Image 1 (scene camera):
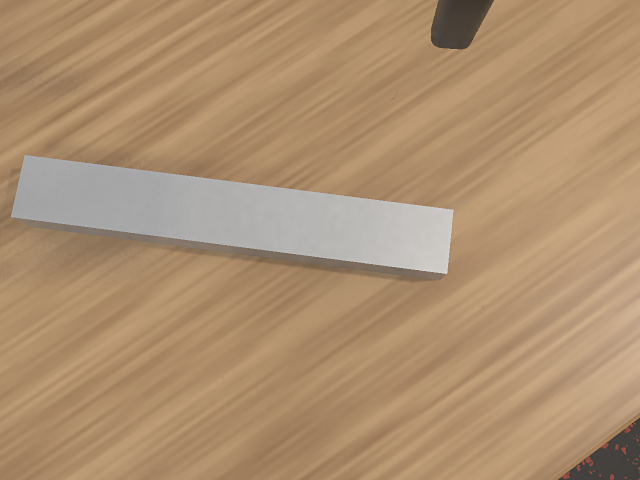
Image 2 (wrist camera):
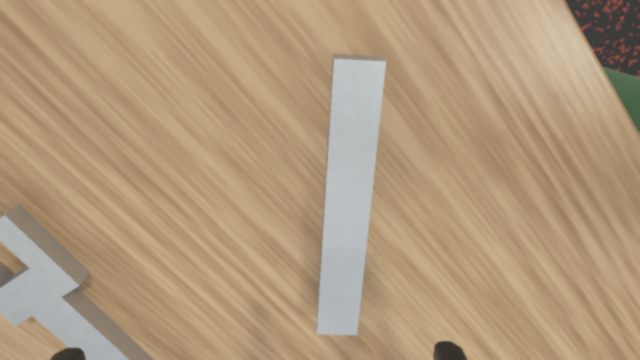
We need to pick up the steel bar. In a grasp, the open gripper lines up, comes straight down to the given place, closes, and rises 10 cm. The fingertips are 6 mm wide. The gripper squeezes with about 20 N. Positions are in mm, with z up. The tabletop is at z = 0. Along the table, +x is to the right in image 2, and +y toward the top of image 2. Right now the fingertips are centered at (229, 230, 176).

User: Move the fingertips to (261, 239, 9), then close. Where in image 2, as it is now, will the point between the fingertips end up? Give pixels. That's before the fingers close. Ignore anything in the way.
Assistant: (355, 95)

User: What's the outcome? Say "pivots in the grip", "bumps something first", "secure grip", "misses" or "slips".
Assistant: pivots in the grip
